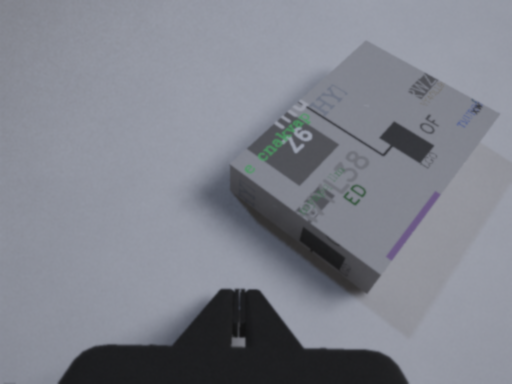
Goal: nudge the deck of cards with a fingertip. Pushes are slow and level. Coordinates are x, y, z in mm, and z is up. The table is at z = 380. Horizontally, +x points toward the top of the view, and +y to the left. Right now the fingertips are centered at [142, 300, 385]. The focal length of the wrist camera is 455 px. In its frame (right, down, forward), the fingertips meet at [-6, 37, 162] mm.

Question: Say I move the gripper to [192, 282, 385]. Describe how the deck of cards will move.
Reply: It slides, and turns clockwise by about 10° (seen from above).

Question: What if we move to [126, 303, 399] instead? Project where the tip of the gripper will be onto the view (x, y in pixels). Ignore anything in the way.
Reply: [230, 331]
